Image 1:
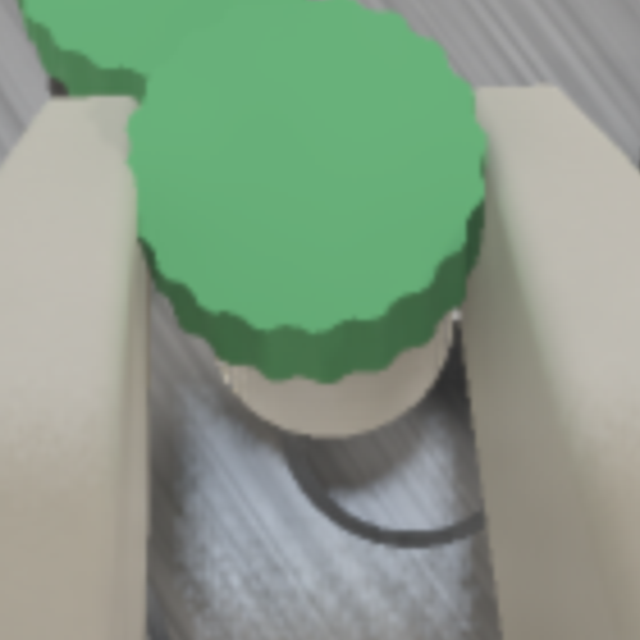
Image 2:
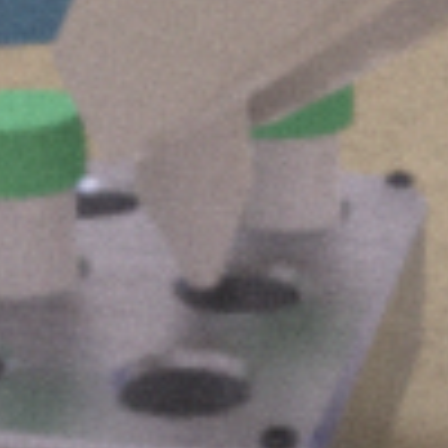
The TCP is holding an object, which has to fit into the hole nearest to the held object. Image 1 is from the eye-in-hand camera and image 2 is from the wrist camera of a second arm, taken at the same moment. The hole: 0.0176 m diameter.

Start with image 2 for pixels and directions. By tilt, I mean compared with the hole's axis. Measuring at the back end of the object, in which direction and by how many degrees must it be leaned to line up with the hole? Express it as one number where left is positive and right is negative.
-4°
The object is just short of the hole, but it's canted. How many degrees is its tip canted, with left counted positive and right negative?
-4°
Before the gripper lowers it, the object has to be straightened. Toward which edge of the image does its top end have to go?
Right
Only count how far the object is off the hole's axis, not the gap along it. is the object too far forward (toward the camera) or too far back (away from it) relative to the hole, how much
too far forward, 2 mm
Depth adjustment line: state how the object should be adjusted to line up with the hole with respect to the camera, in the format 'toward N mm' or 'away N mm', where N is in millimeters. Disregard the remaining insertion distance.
away 2 mm
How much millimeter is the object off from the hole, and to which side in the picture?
6 mm to the left
